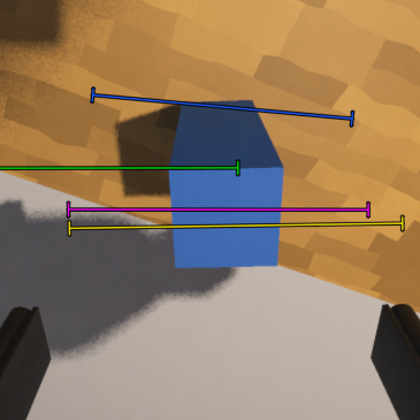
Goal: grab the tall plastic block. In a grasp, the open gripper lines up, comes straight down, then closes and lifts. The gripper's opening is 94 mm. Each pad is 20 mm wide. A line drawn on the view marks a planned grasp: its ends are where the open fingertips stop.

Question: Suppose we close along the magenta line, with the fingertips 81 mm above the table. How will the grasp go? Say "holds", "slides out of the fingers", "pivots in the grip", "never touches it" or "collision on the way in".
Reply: holds
